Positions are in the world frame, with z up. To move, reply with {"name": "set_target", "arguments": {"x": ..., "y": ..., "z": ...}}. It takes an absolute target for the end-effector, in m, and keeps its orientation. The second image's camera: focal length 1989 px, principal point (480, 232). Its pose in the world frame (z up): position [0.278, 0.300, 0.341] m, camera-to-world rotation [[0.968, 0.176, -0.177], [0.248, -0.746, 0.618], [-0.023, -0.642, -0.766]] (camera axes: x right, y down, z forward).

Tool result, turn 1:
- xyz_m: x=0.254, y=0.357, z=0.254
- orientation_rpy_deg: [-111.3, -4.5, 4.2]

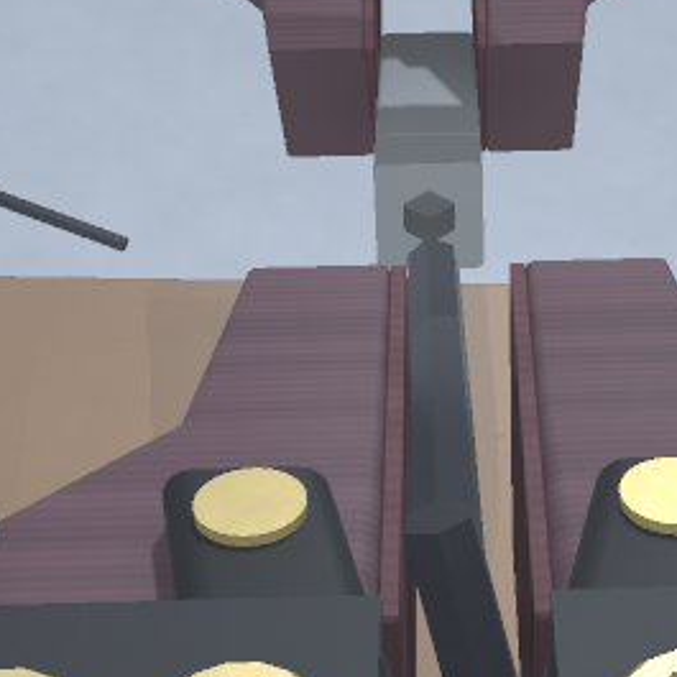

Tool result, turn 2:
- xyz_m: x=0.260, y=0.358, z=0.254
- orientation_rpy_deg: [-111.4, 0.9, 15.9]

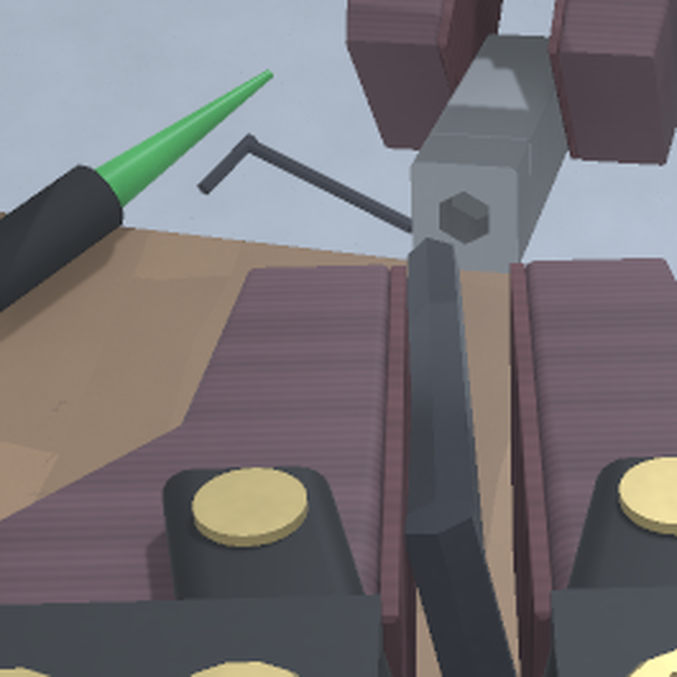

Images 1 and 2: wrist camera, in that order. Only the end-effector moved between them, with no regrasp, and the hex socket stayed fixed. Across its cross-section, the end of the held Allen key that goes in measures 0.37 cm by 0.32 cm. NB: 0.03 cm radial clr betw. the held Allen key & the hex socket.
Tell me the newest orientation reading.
[-111.4, 0.9, 15.9]
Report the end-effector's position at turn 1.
x=0.254, y=0.357, z=0.254
